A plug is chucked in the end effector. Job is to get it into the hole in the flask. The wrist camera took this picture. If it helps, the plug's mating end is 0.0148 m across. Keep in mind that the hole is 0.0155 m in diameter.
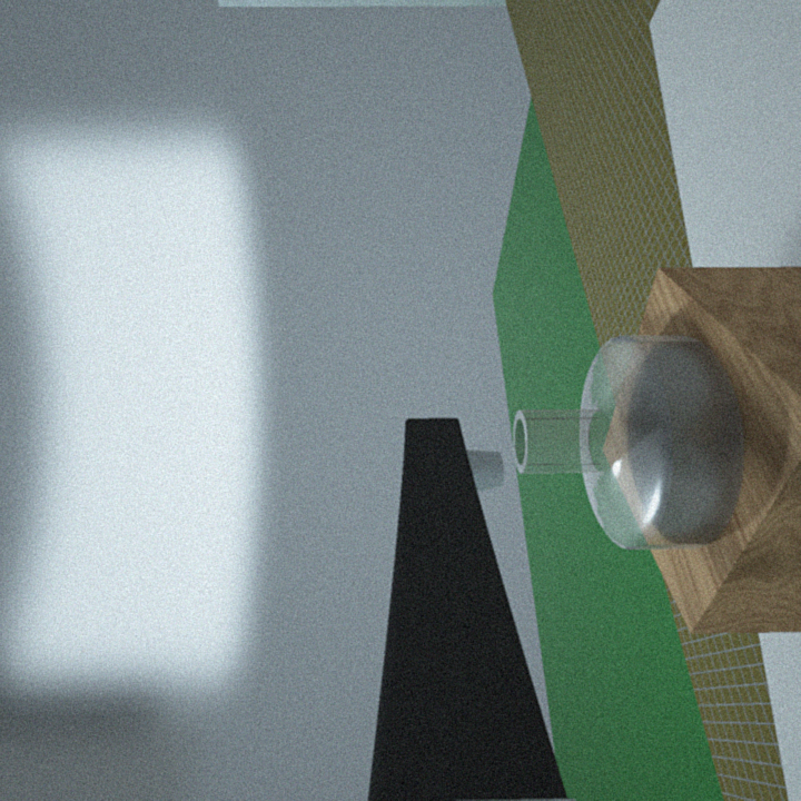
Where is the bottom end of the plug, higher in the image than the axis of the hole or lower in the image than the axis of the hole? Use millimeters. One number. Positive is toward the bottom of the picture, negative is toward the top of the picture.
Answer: 9
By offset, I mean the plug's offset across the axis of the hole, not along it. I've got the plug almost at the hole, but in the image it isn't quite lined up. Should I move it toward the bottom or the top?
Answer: top
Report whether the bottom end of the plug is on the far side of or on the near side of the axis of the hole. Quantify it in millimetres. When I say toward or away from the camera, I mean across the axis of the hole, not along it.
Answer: near side, 2 mm
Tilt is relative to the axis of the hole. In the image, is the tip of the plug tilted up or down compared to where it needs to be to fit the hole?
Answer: up
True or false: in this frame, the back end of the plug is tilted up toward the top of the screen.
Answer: False
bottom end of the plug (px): (500, 469)
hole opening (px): (519, 441)
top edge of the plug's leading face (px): (498, 451)
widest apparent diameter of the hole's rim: 47 px
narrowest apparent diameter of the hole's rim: 11 px
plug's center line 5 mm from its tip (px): (484, 469)
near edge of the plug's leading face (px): (503, 469)
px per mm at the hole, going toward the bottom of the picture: 3.0
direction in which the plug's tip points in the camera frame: [1.00, -0.06, 0.03]
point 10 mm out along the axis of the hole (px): (489, 441)
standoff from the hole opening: 7 mm
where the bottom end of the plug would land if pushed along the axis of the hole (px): (522, 468)
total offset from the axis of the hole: 9 mm
